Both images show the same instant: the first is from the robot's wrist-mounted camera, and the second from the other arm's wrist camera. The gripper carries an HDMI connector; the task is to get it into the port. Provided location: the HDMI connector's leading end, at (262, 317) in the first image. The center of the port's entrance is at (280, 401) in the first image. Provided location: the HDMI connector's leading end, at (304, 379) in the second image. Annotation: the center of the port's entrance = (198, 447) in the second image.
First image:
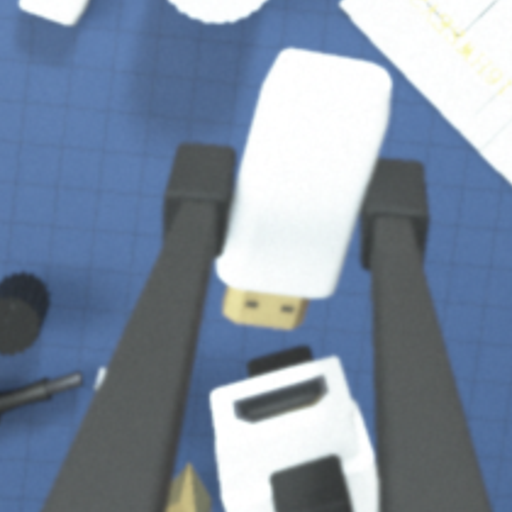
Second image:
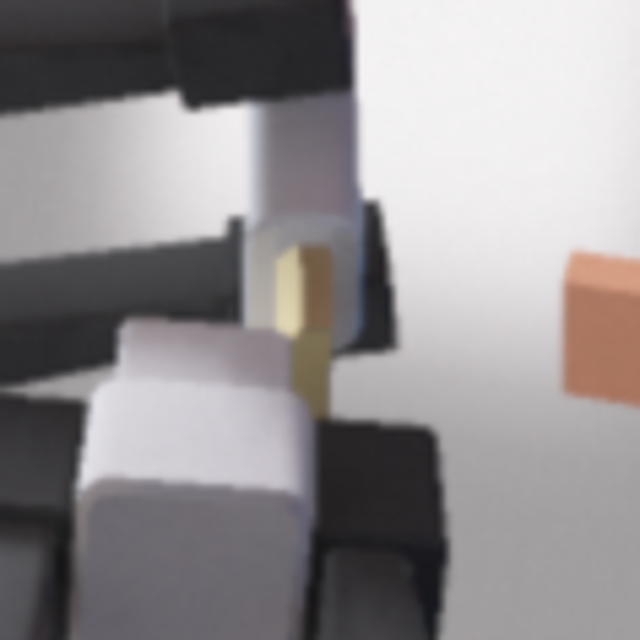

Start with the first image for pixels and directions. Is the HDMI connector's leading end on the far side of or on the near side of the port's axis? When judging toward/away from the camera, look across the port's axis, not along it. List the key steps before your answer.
The first image: tip at (262, 317), port at (280, 401)
The second image: tip at (304, 379), port at (198, 447)
Let g be the gap along the axis, d the offset away from the first image's camera, and s the offset to the right in the first image
s ≈ 0.3 mm
In the first image it looks 13.5 mm out along the axis: 0.72 g + 0.69 d = 13.5
In the second image it looks 8.3 mm across the axis (right is positive): 1.0 d + 0.01 s = 8.3
Solving: g = 10.8 mm, d = 8.3 mm
Answer: Far side
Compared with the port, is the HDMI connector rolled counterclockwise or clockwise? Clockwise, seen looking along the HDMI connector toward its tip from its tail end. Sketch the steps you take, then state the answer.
Across its tip, its midline runs from (222, 312) to (302, 322)
Matched to the port, that would run from (223, 314) to (301, 321)
So it's rolled about 4° clockwise
Answer: Clockwise
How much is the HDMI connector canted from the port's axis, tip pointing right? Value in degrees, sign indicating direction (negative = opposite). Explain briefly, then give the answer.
Tip at (262, 317)
30 mm back along its center line: (306, 169)
If it were straight, that would be at (227, 171)
The difference has a component of 77.0 px right
At about 6.2 px/mm, that's 77.0 / 6.2 = 12.4 mm
Its tail end leans asin(12.4 / 30) = 24° that way, so its tip points left
Answer: -24
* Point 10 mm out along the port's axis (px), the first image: (269, 354)
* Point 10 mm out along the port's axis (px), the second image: (203, 378)
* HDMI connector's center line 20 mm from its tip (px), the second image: (303, 188)
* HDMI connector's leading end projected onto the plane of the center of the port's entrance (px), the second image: (304, 453)
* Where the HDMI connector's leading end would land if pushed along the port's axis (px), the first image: (274, 366)
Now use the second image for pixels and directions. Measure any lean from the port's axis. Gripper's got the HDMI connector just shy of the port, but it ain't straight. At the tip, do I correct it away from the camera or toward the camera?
Toward
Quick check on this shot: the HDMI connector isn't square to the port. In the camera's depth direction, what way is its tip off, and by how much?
Away from the camera, 25°
